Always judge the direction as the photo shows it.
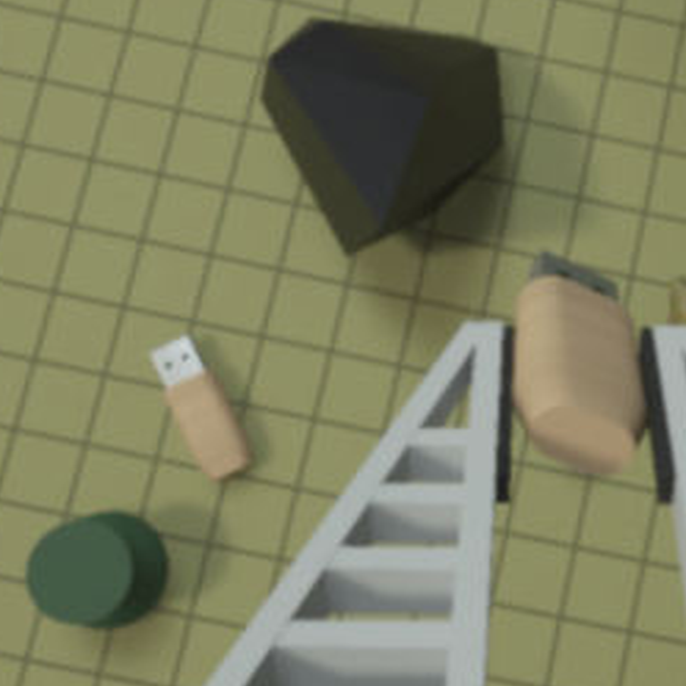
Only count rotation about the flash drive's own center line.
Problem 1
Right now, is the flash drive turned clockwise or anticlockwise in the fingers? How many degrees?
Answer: 25° clockwise

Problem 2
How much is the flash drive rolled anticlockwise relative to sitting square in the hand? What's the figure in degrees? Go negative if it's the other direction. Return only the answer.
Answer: -25

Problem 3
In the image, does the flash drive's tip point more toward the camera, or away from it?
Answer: away
